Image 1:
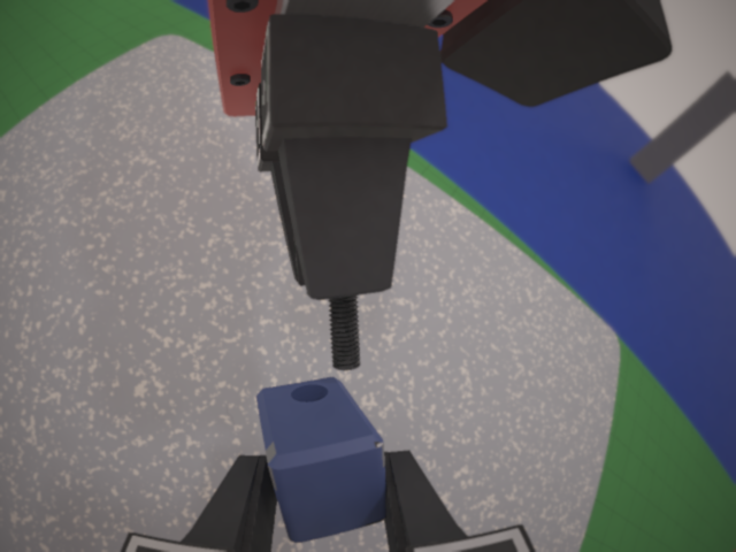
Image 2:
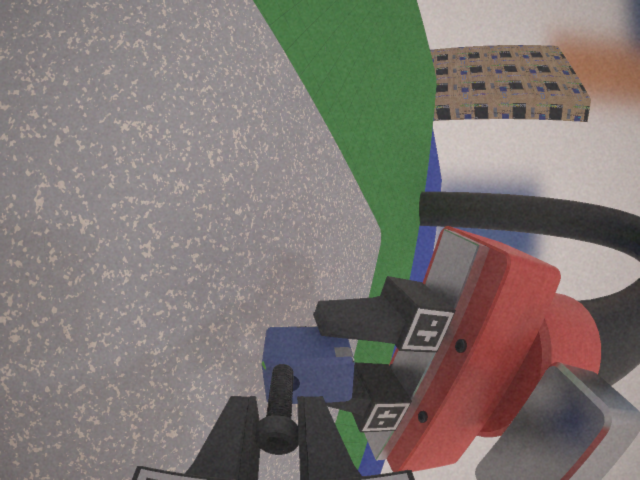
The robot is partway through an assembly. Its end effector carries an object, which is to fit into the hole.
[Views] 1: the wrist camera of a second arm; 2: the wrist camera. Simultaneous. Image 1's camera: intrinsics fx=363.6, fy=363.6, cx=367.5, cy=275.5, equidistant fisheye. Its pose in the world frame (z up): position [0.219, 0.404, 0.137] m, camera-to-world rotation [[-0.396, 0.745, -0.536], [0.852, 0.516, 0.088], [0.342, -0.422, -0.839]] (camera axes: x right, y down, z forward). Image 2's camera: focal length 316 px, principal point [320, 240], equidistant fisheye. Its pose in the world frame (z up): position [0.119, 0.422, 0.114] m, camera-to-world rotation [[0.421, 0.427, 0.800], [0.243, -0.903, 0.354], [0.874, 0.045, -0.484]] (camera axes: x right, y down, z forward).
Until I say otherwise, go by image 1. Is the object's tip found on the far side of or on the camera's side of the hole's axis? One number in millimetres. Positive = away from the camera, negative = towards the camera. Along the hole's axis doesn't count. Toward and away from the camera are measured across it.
2
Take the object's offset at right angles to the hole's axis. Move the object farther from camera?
No
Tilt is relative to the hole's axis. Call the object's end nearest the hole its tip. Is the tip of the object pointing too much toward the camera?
Yes
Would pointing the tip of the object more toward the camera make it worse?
Yes
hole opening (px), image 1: [309, 393]
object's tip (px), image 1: [346, 365]
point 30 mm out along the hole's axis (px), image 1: [293, 242]
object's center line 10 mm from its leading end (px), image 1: [344, 318]
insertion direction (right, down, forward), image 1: [0.05, 0.98, 0.17]
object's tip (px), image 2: [283, 371]
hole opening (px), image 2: [287, 383]
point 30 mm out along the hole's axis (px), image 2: [287, 465]
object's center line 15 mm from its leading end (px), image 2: [279, 408]
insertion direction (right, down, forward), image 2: [-0.08, -0.27, 0.96]
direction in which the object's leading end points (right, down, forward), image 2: [-0.04, -0.24, 0.97]
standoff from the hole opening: 4 mm
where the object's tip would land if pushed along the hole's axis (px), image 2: [283, 362]
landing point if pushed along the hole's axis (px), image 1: [348, 384]
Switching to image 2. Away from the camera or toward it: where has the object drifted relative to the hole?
Toward it
